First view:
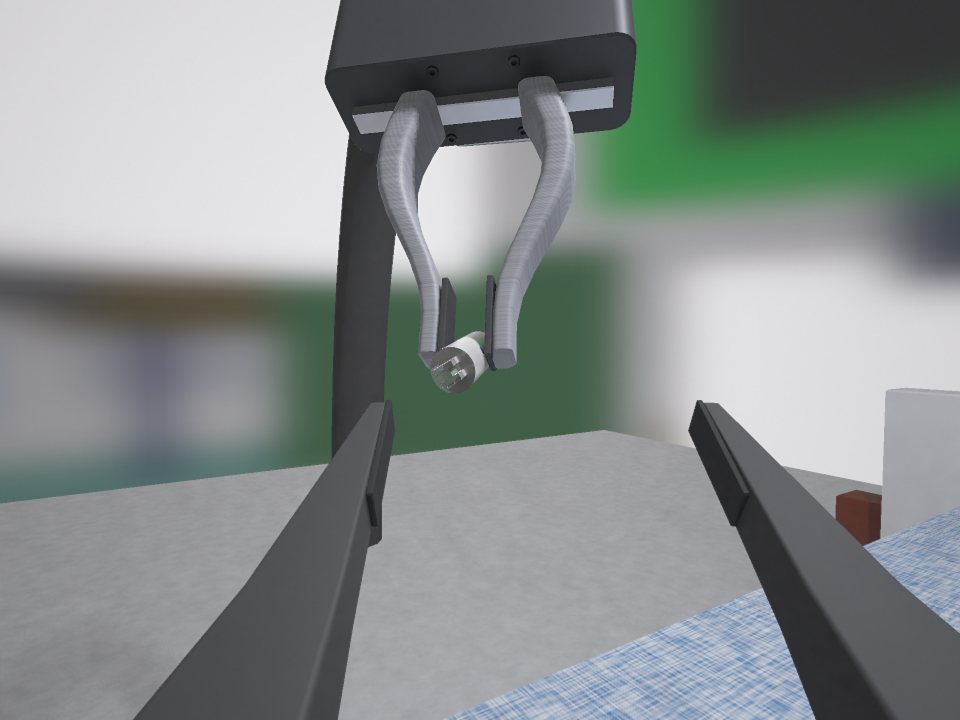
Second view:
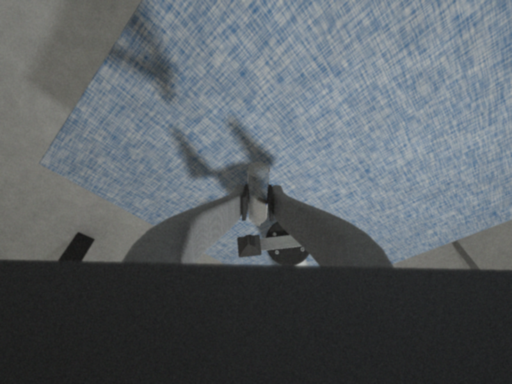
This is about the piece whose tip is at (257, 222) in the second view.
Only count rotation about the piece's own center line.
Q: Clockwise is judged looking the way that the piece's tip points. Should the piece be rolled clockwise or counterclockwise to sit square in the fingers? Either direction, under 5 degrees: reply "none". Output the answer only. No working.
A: counterclockwise
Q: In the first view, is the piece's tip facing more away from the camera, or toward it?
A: toward
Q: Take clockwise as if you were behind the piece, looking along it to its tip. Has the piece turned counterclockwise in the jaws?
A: no
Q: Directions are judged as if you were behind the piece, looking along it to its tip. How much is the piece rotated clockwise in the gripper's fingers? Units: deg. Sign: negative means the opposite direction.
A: 28
